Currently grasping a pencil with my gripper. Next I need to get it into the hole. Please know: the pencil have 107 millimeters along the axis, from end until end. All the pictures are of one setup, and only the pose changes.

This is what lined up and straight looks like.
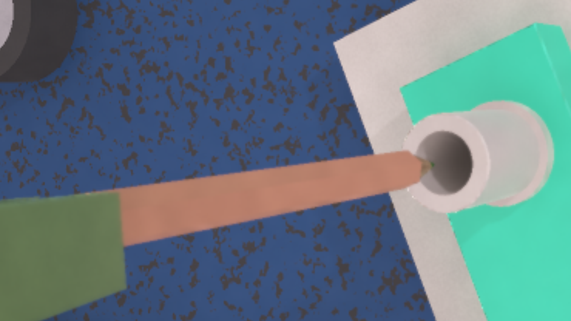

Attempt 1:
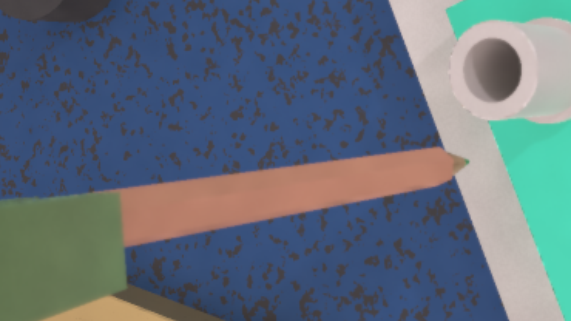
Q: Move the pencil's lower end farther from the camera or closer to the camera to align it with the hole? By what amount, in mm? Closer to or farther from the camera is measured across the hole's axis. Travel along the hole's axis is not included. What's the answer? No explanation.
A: closer, 3.2 mm

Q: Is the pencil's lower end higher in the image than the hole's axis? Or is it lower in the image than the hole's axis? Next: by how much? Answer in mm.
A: lower, 18.7 mm

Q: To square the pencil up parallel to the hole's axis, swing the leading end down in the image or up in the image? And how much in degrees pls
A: 0°
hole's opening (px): (492, 70)

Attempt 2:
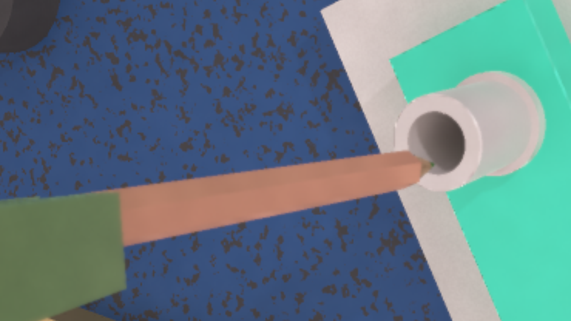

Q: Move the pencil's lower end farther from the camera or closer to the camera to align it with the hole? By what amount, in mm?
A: farther, 1.0 mm

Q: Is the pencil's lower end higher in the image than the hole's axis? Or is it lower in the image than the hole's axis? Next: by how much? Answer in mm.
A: lower, 4.1 mm

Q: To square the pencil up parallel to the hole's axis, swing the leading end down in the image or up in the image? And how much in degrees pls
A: up, 5°
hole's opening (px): (436, 143)

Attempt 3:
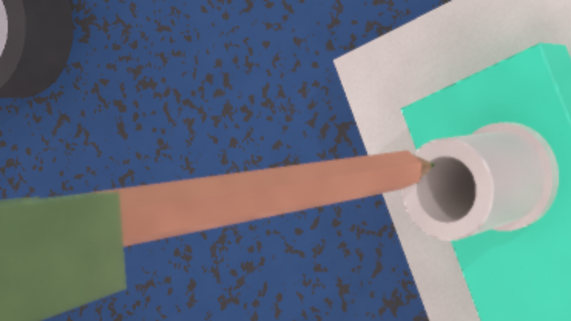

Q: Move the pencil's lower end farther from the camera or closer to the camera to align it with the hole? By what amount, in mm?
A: closer, 1.9 mm

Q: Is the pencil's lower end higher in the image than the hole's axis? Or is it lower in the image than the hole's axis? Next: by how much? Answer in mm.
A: higher, 5.6 mm

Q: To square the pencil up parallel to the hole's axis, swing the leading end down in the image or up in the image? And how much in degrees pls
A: 0°
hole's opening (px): (446, 189)
